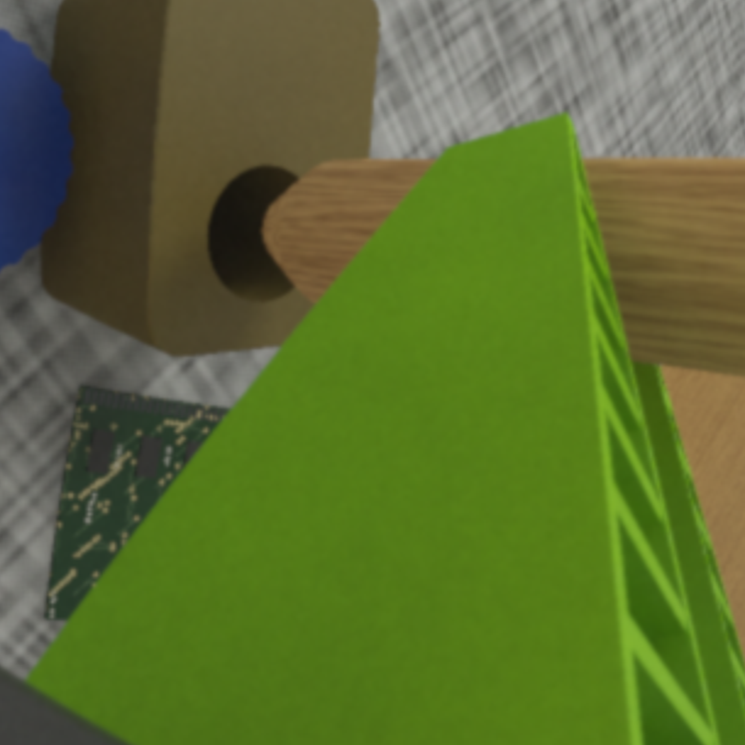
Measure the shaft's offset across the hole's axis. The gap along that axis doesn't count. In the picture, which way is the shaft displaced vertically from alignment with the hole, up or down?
Up

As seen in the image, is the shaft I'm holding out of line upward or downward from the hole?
upward

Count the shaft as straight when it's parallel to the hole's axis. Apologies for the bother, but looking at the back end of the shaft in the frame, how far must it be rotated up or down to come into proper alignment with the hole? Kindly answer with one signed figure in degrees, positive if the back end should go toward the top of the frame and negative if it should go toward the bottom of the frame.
-2.7°

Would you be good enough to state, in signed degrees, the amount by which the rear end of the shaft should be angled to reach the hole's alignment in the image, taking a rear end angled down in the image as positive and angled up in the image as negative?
+2.7°

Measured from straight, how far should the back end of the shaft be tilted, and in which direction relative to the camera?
2.1°, away from the camera

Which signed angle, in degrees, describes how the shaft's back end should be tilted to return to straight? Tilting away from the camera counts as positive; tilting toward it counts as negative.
+2.1°

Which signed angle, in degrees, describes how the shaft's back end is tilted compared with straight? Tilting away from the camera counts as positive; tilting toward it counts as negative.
-2.1°

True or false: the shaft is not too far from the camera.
False

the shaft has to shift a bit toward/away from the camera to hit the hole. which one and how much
toward, 1.4 mm
